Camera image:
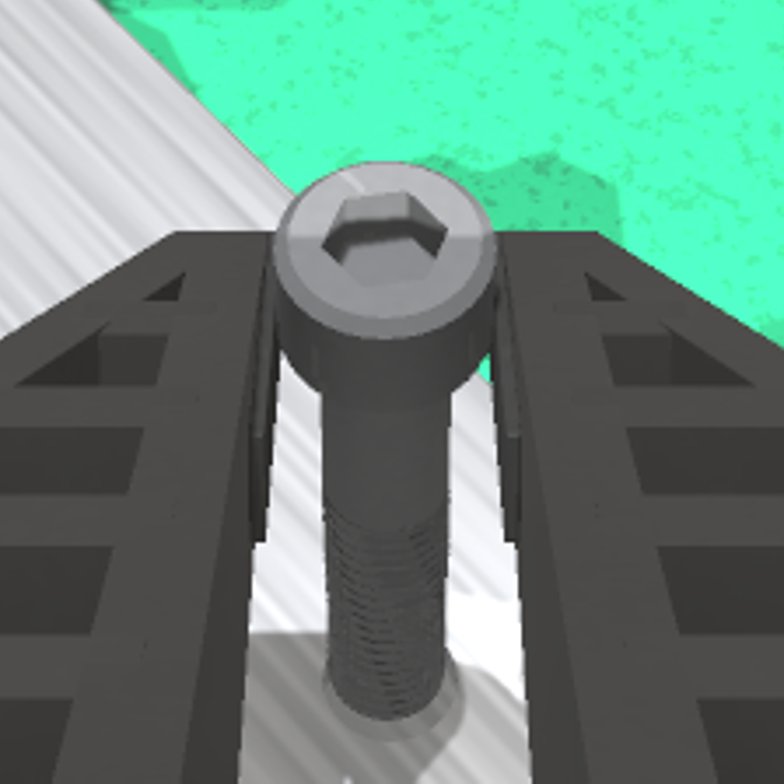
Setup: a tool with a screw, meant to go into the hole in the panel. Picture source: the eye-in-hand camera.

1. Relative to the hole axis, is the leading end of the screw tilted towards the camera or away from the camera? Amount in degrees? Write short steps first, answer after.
Leading end at (386, 669)
30 mm back along its center line: (385, 308)
If it were straight, that would be at (386, 308)
The difference has a component of 0.0 px towards the camera
At about 19.08 px/mm, that's 0.0 / 19.08 = 0.0 mm
Its rear end leans asin(0.0 / 30) = 0° that way
So: 0°

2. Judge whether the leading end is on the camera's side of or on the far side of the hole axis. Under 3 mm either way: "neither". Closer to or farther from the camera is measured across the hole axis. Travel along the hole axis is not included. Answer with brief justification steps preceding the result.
Leading end at (386, 669), hole at (390, 679)
Gap along the axis ≈ 1.3 mm
Pushed straight in, it lands at (387, 682)
Its miss has a component of 3.7 px towards the camera
Scale that way ≈ 18.03 px/mm
Offset = 3.7 / 18.03 = 0.2 mm
So: neither

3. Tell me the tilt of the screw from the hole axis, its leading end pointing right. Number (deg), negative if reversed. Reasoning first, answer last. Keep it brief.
Leading end at (386, 669)
30 mm back along its center line: (385, 308)
If it were straight, that would be at (386, 308)
The difference has a component of 1.3 px left
At about 23.4 px/mm, that's 1.3 / 23.4 = 0.1 mm
Its rear end leans asin(0.1 / 30) = 0° that way
So: 0

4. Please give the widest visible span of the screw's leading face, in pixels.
115 px

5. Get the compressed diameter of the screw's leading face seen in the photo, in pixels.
104 px

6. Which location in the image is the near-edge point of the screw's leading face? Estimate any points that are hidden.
(386, 722)

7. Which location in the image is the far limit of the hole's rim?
(390, 618)

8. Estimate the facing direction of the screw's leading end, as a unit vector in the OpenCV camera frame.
[0.00, 0.72, 0.70]

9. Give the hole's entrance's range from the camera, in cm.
14.9 cm

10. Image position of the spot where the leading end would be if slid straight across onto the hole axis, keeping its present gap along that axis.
(390, 665)
